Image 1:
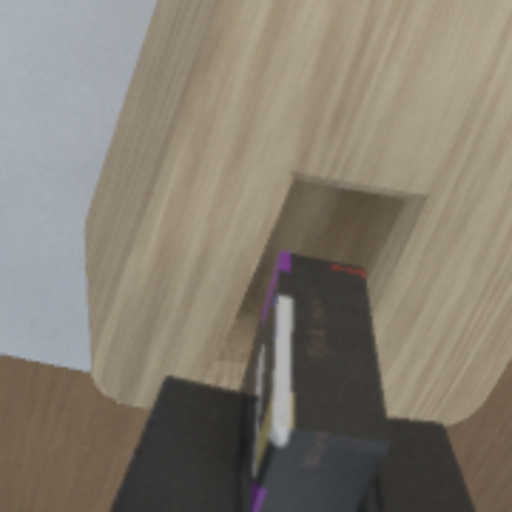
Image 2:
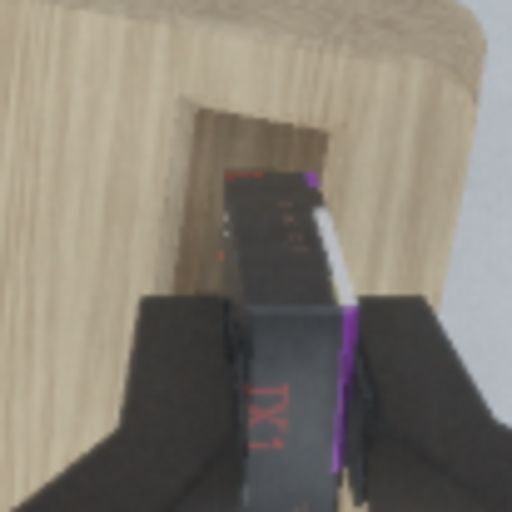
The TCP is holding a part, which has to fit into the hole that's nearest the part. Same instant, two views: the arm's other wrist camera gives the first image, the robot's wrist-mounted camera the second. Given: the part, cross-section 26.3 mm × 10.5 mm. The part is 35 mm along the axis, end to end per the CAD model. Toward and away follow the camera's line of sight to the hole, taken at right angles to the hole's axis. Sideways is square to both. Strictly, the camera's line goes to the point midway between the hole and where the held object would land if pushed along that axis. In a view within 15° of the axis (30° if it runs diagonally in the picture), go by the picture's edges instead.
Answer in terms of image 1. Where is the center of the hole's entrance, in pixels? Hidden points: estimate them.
(312, 292)
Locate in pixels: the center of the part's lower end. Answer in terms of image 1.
(296, 339)
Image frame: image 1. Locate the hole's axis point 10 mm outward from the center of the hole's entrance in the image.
(333, 337)
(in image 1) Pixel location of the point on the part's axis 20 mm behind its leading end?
(295, 438)
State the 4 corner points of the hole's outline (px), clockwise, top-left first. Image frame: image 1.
(296, 186), (411, 205), (325, 380), (218, 369)
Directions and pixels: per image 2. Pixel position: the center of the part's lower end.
(264, 270)
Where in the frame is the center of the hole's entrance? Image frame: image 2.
(241, 245)
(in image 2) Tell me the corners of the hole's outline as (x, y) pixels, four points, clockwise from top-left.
(192, 110), (328, 135), (288, 372), (161, 345)
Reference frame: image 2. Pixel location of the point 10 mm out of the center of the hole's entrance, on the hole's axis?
(225, 274)
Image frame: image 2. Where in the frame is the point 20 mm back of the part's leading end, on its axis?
(280, 352)
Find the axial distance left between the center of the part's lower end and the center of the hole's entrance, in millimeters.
9.4
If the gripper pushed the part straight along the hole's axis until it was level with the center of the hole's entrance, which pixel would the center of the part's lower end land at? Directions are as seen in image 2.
(278, 242)
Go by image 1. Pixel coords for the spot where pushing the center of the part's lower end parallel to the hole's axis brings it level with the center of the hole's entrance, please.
(279, 296)
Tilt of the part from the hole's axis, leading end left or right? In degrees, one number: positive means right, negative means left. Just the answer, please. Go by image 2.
-16
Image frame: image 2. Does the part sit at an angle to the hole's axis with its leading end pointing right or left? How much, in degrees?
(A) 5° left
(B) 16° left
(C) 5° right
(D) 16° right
B
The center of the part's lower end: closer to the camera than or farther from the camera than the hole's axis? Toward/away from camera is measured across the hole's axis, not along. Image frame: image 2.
Closer
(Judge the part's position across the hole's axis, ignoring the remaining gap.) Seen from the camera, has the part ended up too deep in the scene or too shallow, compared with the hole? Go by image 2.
Too shallow
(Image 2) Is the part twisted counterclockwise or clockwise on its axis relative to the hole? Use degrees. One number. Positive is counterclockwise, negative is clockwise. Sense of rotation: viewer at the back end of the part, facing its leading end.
6
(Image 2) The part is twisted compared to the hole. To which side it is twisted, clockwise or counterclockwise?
Counterclockwise
